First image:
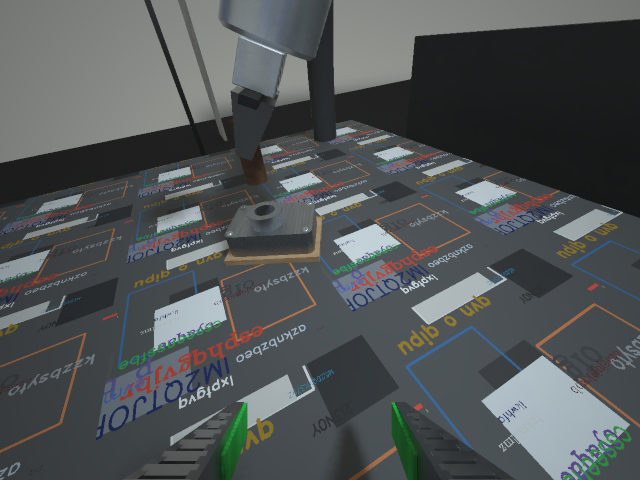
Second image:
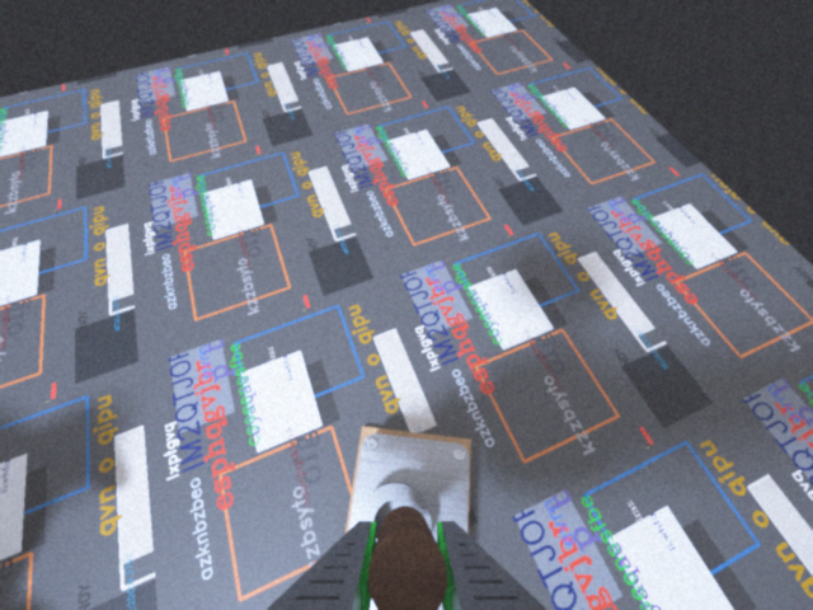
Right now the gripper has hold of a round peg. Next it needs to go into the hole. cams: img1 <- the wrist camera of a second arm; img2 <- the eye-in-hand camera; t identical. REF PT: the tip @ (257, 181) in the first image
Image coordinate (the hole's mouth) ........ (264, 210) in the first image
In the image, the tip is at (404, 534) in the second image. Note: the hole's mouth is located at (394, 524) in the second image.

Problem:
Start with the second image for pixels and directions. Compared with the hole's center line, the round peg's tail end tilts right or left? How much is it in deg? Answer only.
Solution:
right, 1 degree
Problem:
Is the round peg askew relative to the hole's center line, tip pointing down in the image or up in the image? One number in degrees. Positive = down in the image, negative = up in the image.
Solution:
0
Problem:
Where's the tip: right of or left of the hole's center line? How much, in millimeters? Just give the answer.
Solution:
right, 4.7 mm
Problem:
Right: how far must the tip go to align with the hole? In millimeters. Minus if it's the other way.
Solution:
-4.7
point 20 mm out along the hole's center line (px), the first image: (259, 191)
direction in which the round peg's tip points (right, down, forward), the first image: [0.11, 0.81, 0.57]
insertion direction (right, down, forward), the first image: [0.10, 0.80, 0.59]
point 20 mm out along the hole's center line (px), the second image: (393, 532)
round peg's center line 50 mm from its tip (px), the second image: (407, 571)
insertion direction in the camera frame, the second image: [0.00, 0.43, 0.90]
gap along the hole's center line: 28.3 mm
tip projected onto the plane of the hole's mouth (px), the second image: (405, 522)
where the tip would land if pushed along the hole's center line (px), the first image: (264, 207)
